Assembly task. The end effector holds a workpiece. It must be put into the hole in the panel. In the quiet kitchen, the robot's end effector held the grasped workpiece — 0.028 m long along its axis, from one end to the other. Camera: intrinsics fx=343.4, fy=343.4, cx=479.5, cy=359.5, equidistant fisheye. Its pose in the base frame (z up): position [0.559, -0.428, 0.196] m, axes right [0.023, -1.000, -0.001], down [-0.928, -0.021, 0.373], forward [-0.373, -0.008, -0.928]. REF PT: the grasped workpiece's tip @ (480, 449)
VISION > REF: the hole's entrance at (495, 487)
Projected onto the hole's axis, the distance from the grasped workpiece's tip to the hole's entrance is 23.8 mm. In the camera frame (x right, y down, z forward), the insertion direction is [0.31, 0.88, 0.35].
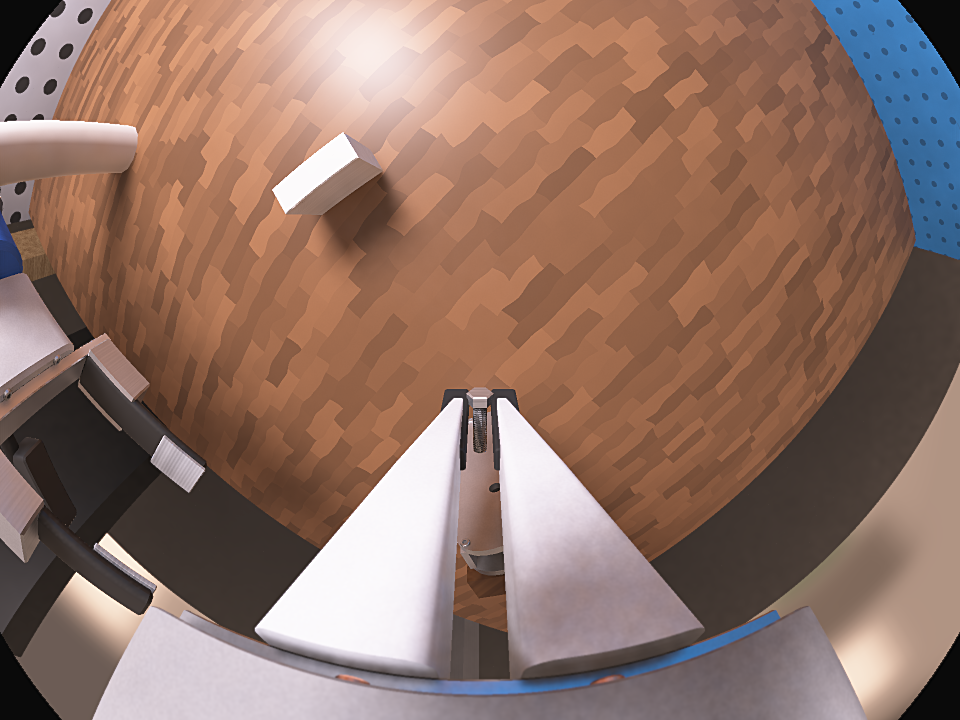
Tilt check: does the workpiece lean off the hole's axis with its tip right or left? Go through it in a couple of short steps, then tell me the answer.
Tip at (480, 449)
20 mm back along its center line: (480, 410)
If it were straight, that would be at (464, 412)
The difference has a component of 14.7 px right
At about 2.46 px/mm, that's 14.7 / 2.46 = 6.0 mm
Its tail end leans asin(6.0 / 20) = 17° that way, so its tip points left
=> left
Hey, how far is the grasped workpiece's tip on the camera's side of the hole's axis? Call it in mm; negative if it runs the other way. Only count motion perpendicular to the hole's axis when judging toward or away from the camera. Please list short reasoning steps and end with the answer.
Tip at (480, 449), hole at (495, 487)
Gap along the axis ≈ 23.8 mm
Pushed straight in, it lands at (495, 487)
Its miss has a component of 0.1 px farther from the camera
Scale that way ≈ 1.38 px/mm
Offset = 0.1 / 1.38 = 0.1 mm
=> -0.1
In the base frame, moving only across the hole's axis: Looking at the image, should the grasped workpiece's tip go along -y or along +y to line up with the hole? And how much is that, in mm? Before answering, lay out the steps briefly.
Move right ≈ -0.1 mm, along [0.32, -0.92, -0.23]
Move farther from the camera ≈ -0.1 mm, along [-0.07, 0.21, -0.97]
y: -0.1 × -0.92 + -0.1 × 0.21 = 0.1 mm
=> +y, 0.1 mm
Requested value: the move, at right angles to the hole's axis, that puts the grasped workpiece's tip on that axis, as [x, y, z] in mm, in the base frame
[0.0, 0.1, 0.1]
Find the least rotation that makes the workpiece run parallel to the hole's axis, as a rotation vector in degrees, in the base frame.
[0, 0, 18]
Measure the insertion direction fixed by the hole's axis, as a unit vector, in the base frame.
[-0.94, -0.33, 0.00]
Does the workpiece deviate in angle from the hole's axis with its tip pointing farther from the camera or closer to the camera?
farther
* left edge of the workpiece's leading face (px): (473, 450)
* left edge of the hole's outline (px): (489, 490)
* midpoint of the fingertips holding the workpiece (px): (479, 398)
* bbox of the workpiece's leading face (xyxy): [473, 445, 486, 453]
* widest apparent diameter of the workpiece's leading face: 13 px
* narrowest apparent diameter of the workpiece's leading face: 8 px
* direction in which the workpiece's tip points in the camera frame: [0.00, 0.93, 0.38]
